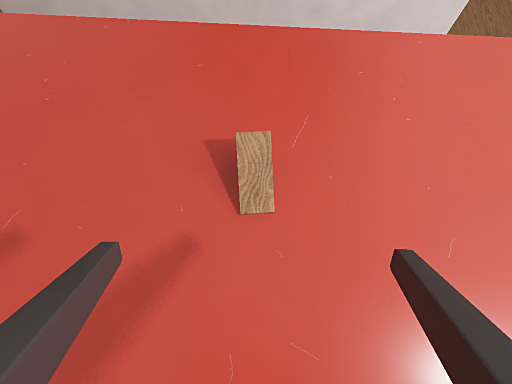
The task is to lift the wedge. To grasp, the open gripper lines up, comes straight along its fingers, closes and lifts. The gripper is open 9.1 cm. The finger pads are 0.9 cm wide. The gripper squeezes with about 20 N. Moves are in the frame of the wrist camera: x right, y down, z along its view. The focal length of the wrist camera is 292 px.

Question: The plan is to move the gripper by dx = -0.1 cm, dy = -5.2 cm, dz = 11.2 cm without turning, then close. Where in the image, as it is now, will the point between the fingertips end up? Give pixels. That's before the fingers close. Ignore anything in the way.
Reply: [254, 148]

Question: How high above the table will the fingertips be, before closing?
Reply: 1.4 cm

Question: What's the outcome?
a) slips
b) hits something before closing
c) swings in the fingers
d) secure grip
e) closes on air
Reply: d
